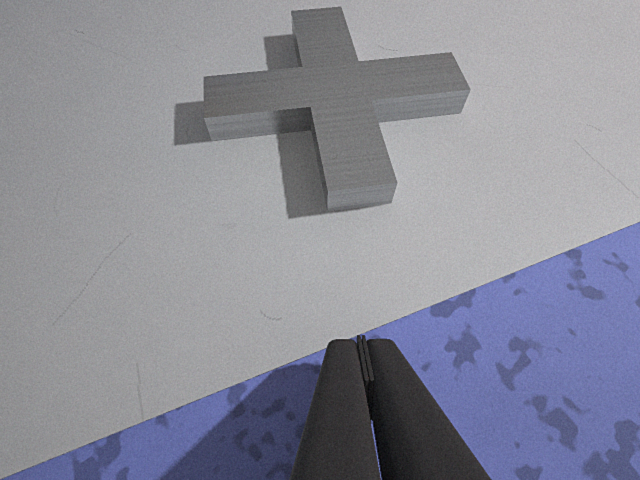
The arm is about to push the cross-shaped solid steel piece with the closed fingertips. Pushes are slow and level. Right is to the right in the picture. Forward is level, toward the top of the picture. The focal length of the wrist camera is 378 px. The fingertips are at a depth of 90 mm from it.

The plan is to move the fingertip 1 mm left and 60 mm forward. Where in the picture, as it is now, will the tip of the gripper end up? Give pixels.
(346, 161)

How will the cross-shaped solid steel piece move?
It slides along with almost no turn.
